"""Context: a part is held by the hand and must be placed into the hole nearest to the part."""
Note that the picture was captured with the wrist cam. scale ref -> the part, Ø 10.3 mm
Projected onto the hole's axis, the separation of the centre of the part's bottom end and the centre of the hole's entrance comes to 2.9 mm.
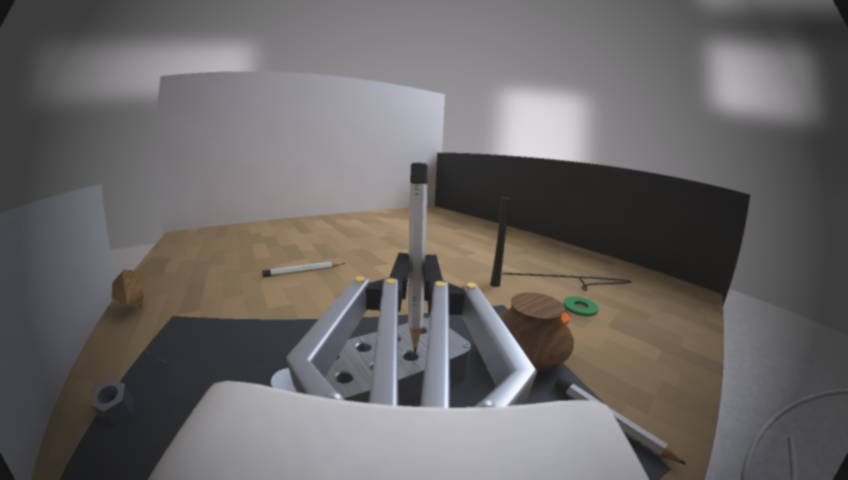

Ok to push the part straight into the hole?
No. Swing the part's back end 5 degrees to the near side, pivoting on its leading end. Shift the part 3.0 mm left and 0.9 mm to the far side. Then push it straight in.
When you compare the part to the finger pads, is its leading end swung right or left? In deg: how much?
right, 2 degrees
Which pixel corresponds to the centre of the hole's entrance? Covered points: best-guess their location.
[410, 355]
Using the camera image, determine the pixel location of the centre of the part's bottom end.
[415, 353]
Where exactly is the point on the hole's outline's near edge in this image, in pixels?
[410, 360]
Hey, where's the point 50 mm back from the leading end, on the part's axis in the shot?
[416, 285]
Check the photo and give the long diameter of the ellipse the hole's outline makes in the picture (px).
15 px
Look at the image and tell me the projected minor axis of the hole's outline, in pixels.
9 px
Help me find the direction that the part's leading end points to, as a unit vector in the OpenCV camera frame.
[-0.03, 0.98, 0.17]
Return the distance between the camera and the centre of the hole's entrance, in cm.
21.1 cm
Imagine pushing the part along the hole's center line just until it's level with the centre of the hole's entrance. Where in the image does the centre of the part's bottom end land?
[415, 356]
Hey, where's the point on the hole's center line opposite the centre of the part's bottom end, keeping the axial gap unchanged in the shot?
[410, 352]
